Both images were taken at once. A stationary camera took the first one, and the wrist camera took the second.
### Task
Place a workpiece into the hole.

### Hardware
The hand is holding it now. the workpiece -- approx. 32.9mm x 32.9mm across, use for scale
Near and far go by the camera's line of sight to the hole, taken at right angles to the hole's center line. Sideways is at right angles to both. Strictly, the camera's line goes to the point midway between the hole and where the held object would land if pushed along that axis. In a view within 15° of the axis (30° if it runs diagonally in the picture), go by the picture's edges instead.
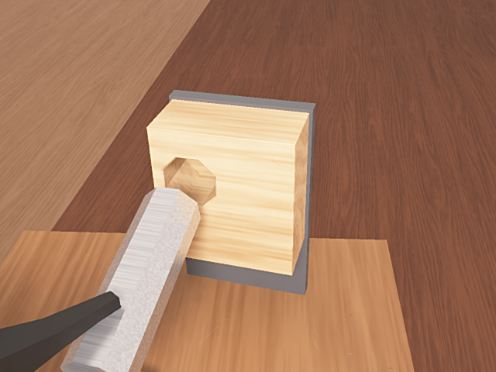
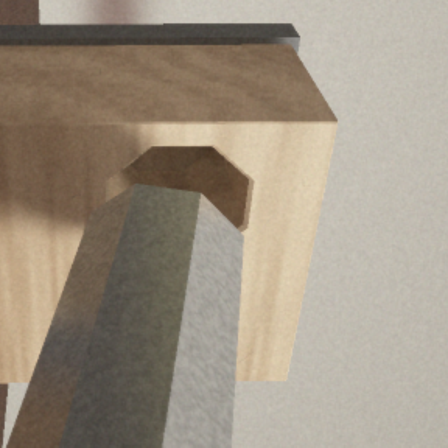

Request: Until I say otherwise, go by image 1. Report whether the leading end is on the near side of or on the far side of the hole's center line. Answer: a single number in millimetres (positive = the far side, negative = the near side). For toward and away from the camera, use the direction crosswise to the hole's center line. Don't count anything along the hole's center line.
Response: 6.6

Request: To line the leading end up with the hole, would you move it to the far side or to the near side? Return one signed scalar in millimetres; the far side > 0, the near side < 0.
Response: -6.6

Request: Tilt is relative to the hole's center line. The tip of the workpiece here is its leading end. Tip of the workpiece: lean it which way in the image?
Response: Right

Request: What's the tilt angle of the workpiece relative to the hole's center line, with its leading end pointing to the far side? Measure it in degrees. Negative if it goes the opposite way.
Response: -11

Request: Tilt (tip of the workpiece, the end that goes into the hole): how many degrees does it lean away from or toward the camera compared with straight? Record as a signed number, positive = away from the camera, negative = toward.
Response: -11°
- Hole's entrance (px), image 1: (189, 183)
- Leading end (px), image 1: (173, 206)
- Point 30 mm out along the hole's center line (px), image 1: (170, 210)
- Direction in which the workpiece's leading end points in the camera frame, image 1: [0.25, -0.71, 0.65]
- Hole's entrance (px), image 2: (178, 205)
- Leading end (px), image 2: (164, 247)
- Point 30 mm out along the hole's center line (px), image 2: (195, 298)
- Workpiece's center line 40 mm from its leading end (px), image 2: (130, 411)
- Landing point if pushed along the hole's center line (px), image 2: (156, 194)
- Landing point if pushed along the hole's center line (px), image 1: (184, 190)
